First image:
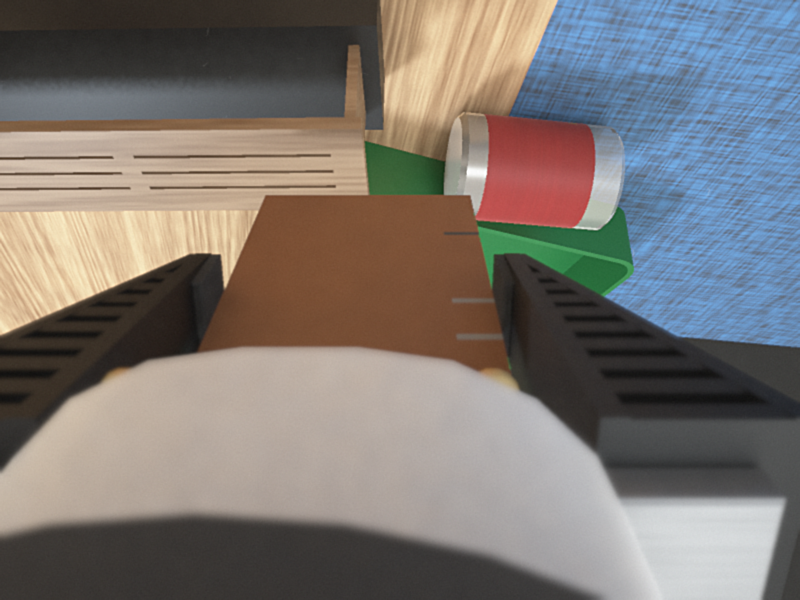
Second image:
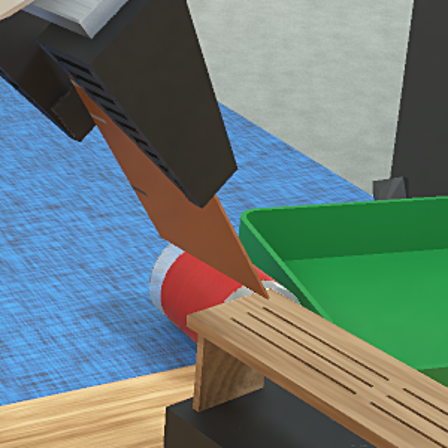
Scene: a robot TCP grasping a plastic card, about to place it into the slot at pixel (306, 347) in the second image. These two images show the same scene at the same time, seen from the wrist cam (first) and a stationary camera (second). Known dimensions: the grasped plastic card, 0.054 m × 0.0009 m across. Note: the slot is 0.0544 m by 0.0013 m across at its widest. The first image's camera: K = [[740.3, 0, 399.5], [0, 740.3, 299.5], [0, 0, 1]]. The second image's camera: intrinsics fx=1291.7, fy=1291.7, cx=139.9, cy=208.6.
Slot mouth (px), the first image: [237, 172]
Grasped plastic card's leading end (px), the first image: [368, 196]
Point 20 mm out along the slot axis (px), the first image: [228, 231]
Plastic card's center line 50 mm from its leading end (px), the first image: [358, 286]
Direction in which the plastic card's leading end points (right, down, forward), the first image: [0.00, -0.49, 0.87]
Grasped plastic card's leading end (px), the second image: [212, 266]
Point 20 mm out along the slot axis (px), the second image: [313, 289]
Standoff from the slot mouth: 14 mm
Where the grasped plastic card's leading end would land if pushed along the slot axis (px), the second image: [209, 304]
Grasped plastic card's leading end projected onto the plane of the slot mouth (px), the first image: [369, 155]
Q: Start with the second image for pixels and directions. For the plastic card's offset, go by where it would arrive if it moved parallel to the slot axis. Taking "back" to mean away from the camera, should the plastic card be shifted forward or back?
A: forward
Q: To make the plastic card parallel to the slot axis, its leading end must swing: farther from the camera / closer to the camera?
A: Closer
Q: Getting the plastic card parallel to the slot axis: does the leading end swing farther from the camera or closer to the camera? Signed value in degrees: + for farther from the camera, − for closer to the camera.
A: -22.9
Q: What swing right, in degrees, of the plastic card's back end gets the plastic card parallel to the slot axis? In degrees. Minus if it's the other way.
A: 23.0
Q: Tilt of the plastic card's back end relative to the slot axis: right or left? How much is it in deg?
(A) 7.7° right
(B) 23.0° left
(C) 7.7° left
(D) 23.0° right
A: B
